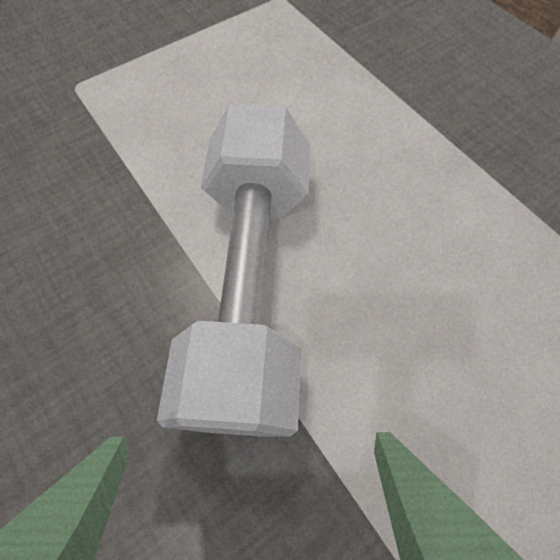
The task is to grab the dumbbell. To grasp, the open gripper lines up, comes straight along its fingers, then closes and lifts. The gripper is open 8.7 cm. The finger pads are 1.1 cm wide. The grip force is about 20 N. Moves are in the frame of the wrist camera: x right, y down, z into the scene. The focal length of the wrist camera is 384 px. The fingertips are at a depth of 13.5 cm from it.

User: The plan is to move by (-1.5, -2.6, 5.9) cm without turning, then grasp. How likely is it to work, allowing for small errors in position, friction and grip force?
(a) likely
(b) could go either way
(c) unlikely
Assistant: c

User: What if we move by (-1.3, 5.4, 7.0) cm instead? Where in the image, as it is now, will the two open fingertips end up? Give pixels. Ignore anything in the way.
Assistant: (155, 490) and (318, 487)

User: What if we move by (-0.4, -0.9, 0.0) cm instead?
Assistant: (114, 418) and (362, 414)

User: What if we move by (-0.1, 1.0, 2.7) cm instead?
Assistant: (151, 440) and (357, 437)

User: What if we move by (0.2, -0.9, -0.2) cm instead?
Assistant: (129, 420) and (380, 416)
